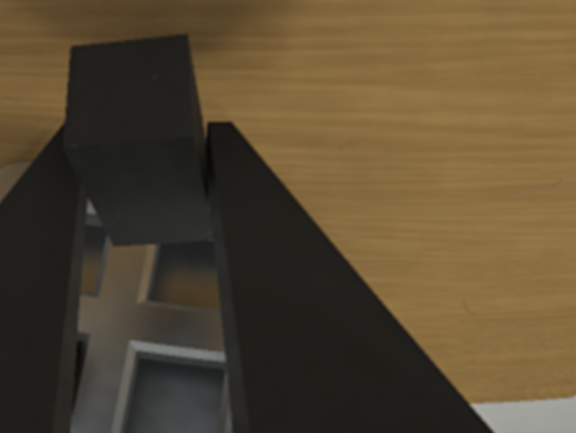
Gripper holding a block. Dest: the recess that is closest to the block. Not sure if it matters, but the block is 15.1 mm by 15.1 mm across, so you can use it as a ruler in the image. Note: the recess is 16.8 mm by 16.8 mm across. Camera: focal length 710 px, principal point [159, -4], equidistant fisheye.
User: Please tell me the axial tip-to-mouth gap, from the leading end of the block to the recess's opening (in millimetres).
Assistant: 31 mm
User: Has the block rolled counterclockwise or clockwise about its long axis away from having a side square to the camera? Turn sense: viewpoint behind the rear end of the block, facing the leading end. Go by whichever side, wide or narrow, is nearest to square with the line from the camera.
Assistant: clockwise
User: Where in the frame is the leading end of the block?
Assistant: [162, 199]
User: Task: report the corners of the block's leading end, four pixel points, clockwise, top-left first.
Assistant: [115, 160], [208, 152], [214, 239], [113, 247]
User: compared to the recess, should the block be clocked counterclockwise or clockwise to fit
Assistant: clockwise
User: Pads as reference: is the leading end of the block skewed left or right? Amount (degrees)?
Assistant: right, 9 degrees
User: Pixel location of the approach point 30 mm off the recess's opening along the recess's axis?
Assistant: [192, 195]
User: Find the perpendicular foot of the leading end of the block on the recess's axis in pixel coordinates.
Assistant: [192, 191]
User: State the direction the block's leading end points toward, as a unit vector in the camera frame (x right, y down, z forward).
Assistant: [0.14, 0.68, 0.72]
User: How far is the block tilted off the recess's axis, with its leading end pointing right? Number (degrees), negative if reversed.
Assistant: +5
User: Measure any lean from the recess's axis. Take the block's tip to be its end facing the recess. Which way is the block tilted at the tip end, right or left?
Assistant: Right
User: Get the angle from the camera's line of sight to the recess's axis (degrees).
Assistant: 21 degrees
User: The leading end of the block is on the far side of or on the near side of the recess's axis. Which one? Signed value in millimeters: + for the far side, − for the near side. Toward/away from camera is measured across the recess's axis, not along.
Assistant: -1
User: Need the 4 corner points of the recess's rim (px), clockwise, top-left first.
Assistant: [159, 220], [243, 229], [233, 309], [145, 298]
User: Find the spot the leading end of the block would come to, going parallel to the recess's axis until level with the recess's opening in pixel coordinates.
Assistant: [172, 269]
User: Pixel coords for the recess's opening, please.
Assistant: [195, 263]
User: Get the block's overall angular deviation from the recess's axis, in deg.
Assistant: 5 degrees
